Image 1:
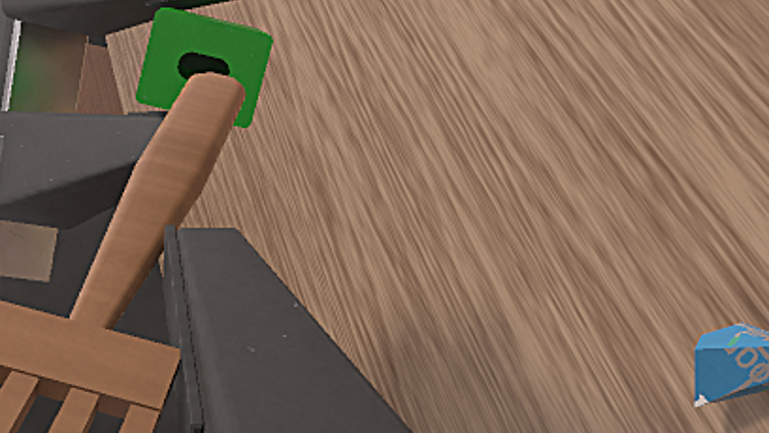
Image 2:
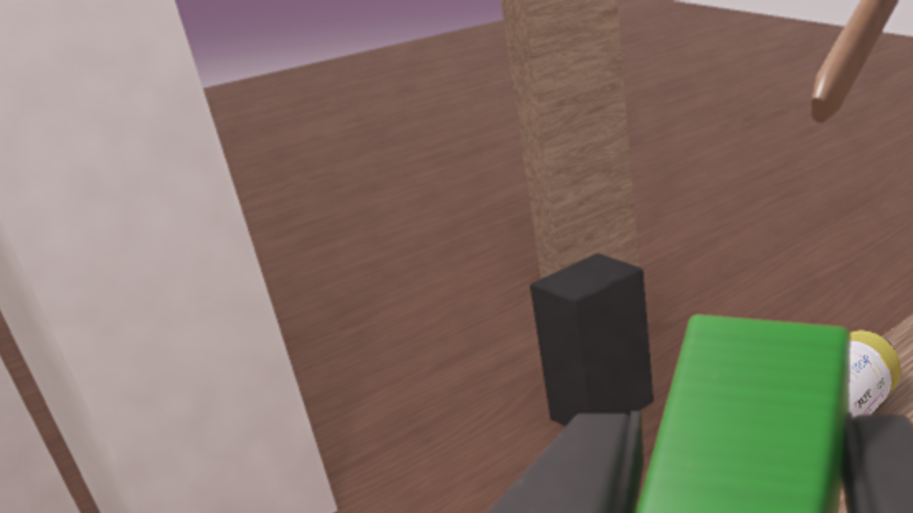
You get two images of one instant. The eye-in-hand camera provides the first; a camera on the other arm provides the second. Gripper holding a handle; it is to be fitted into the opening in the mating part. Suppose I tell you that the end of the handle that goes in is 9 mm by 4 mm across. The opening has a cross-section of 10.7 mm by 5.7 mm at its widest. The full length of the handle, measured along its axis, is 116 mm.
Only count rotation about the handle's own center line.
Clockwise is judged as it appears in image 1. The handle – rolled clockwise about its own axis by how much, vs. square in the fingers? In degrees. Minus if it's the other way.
8.4
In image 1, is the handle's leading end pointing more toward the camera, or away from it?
Away
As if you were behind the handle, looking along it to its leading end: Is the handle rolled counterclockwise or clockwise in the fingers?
Clockwise
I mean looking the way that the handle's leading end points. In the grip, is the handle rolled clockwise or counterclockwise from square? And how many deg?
8.4° clockwise
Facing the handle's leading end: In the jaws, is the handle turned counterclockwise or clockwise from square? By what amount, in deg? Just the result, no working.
8.4° counterclockwise
